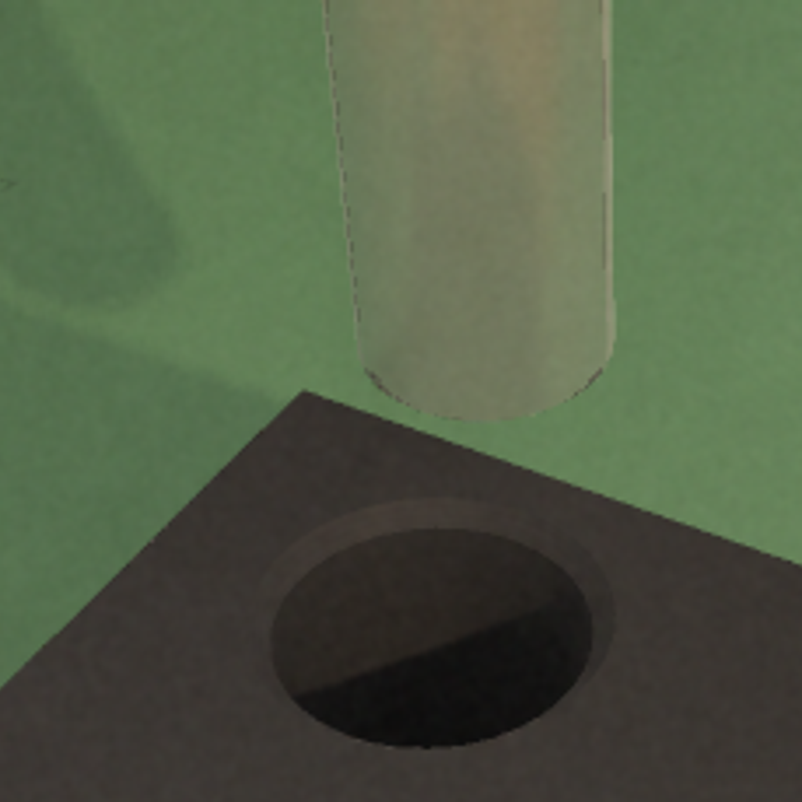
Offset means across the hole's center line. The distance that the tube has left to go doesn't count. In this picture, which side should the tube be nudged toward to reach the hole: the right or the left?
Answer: It should be nudged toward the left.
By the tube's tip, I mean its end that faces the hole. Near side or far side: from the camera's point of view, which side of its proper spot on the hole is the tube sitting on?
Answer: Far side
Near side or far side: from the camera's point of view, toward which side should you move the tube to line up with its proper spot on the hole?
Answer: Near side
